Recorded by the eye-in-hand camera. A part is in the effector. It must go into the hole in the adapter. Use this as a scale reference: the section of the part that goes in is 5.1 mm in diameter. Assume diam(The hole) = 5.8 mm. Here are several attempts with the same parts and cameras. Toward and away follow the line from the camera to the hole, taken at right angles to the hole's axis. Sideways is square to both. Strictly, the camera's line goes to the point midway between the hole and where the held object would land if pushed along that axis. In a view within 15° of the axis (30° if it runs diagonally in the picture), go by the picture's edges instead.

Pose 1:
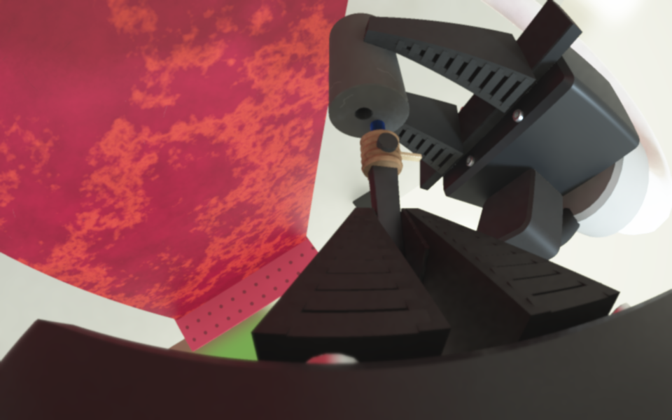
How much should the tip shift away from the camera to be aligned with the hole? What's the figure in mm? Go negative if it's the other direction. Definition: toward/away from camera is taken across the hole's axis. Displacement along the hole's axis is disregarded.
-5
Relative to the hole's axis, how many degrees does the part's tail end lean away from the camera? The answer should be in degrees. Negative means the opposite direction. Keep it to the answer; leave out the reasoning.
0
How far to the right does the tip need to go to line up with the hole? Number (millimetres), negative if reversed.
-4
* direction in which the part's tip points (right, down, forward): [-0.01, -0.91, 0.41]

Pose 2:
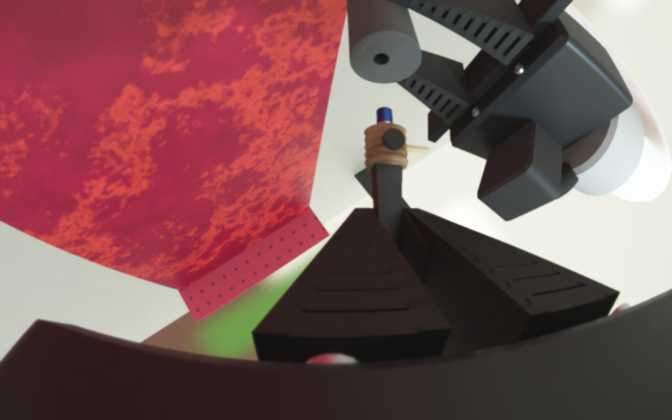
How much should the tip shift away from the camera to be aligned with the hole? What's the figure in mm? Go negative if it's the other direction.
+1
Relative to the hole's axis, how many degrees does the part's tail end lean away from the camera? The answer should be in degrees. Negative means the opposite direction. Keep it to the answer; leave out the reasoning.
+9
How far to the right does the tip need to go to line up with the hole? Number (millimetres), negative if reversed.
+1
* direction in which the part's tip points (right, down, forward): [0.02, -0.98, 0.18]

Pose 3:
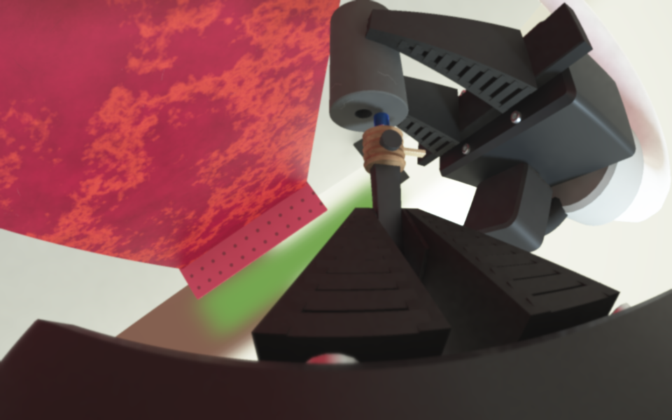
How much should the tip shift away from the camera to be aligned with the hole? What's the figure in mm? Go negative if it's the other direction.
+2
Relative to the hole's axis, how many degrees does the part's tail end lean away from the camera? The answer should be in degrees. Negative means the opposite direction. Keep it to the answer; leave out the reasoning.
-4
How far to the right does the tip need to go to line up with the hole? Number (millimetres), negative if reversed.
-6
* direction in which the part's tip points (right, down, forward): [0.01, -0.96, 0.29]

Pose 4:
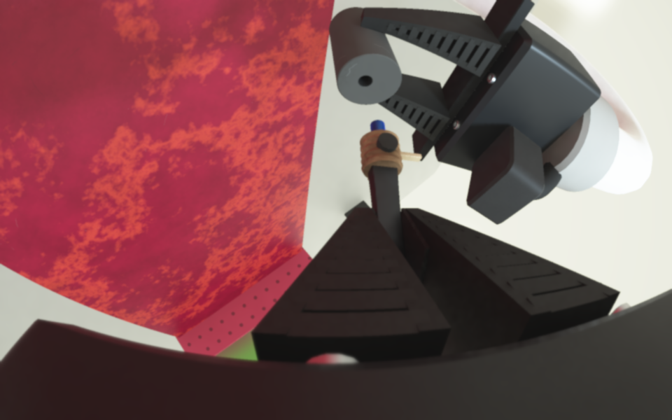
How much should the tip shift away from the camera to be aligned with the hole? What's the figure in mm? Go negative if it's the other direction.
+1
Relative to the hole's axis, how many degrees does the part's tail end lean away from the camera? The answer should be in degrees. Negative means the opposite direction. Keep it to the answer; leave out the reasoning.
+2
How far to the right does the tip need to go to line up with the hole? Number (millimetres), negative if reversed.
0
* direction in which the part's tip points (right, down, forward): [-0.01, -0.91, 0.41]

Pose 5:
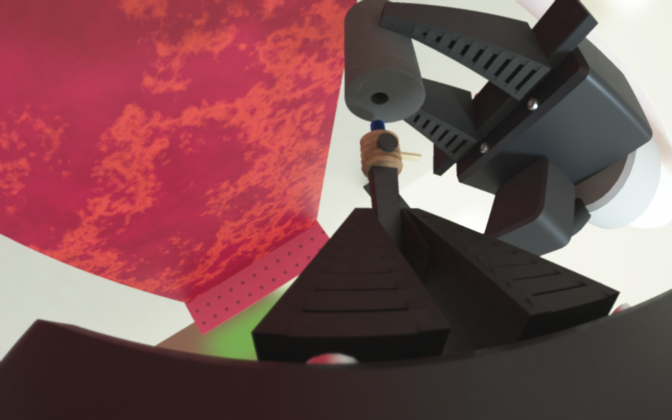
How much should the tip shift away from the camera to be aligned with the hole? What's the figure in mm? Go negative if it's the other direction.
-8
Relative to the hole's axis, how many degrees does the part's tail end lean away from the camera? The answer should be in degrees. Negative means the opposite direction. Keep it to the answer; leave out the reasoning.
-3
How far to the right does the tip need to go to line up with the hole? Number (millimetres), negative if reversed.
+2
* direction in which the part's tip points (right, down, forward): [-0.01, -0.91, 0.41]

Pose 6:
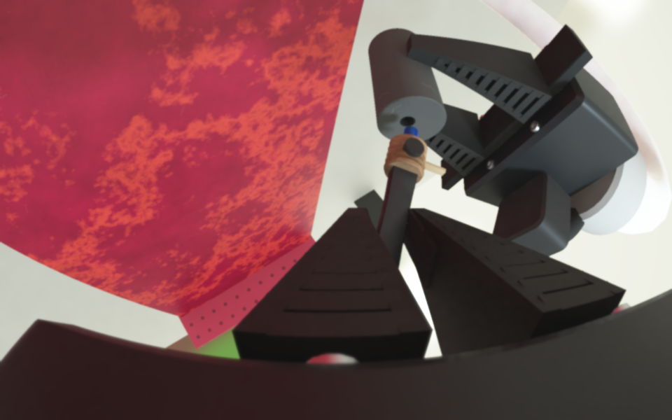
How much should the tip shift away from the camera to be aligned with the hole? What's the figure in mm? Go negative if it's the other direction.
+4
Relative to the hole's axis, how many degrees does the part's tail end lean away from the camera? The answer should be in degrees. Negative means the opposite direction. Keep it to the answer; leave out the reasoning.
-7
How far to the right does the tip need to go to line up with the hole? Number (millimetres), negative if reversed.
-1
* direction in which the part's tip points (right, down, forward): [0.28, -0.86, 0.42]

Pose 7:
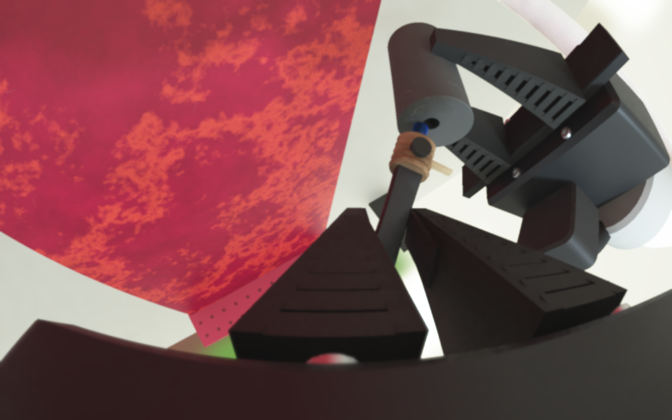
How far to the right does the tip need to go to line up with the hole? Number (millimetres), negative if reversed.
+4
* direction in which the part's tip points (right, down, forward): [0.35, -0.88, 0.32]

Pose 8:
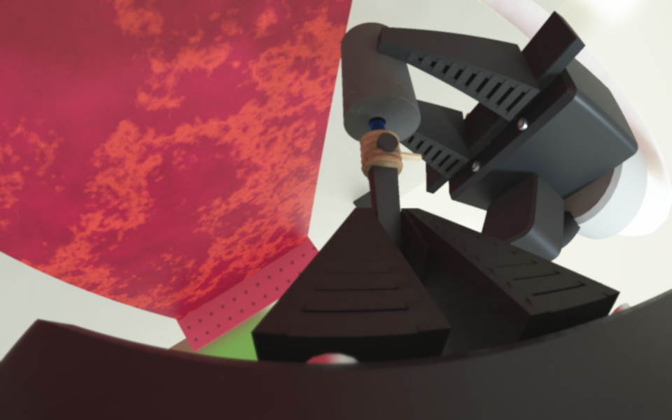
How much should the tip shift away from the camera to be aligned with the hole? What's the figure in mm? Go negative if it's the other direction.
0
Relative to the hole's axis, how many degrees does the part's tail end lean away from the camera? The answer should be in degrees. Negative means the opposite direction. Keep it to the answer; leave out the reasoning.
0
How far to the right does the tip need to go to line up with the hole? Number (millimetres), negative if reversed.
0
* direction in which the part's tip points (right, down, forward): [-0.01, -0.91, 0.41]
